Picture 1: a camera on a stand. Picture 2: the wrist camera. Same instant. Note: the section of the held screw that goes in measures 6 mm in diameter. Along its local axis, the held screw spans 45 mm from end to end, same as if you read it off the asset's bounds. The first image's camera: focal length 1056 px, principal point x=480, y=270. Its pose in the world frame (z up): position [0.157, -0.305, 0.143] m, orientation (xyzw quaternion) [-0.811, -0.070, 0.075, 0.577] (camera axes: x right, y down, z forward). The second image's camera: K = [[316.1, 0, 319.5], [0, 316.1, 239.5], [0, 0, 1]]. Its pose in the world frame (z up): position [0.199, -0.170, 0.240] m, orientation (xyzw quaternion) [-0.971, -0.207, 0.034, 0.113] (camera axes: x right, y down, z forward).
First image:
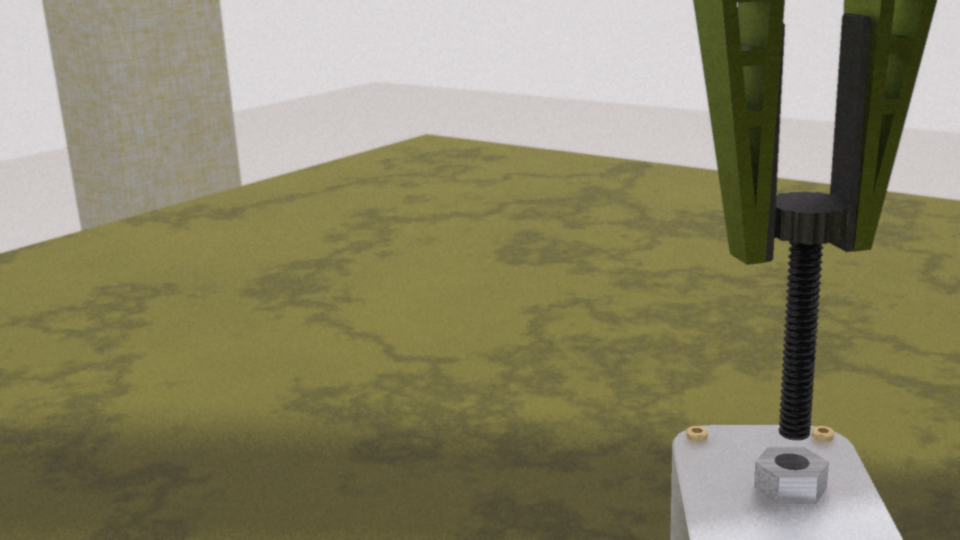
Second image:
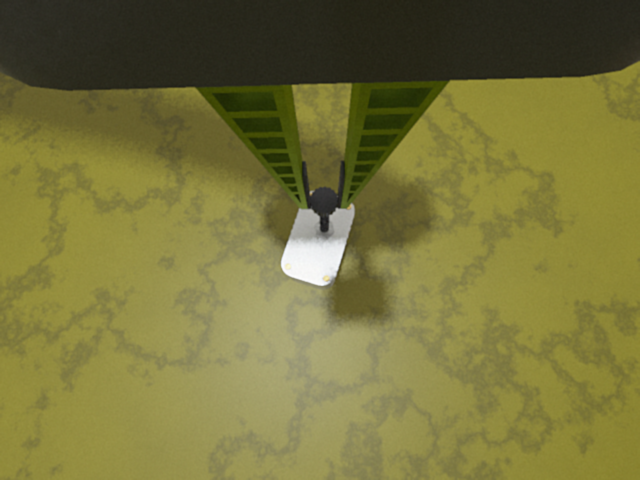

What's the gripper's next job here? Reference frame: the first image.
It's lined up and straight, so push it straight in.

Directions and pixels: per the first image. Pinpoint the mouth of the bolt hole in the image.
x=791, y=461

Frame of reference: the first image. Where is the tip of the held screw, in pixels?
x=794, y=433

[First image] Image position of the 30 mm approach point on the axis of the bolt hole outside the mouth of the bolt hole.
x=801, y=315

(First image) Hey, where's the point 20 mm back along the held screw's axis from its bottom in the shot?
x=800, y=336

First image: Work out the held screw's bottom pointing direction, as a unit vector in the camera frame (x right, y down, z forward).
[0.04, 0.94, 0.32]

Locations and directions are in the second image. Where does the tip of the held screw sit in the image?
x=324, y=225

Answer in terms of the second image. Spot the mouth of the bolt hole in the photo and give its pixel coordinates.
x=324, y=227

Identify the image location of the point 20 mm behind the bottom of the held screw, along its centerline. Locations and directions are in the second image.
x=324, y=215

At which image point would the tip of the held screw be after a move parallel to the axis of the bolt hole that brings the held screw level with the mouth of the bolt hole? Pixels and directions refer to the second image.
x=324, y=227

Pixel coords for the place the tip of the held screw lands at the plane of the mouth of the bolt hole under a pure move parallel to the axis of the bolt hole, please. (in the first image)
x=792, y=461
